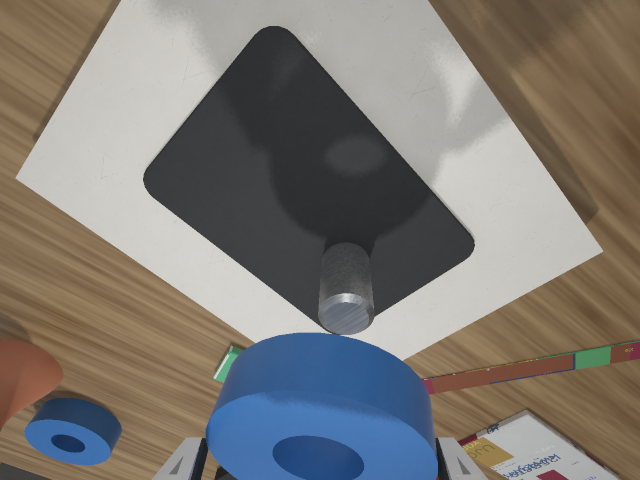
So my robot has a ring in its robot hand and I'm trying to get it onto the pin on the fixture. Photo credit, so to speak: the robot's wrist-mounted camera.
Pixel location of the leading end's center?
(325, 401)

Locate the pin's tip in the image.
(346, 319)

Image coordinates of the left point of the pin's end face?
(323, 318)

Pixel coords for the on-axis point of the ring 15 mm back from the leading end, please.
(318, 457)

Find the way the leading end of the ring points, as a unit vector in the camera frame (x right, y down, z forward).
[0.14, -0.56, 0.82]

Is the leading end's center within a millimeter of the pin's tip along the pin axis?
no

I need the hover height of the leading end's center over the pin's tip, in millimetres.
28.9 mm

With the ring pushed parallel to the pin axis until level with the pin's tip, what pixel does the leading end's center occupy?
(328, 326)

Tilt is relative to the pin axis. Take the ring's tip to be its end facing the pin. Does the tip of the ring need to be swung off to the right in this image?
No.

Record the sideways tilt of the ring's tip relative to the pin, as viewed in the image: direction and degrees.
Right, 5°

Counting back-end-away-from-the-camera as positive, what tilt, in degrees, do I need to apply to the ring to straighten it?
-2 degrees

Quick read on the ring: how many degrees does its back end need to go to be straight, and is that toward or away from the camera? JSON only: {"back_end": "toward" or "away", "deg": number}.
{"back_end": "toward", "deg": 2}

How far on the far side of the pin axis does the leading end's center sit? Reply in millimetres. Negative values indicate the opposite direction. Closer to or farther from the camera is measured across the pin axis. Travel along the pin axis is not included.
3.5

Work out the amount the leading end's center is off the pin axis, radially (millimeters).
6.8 mm
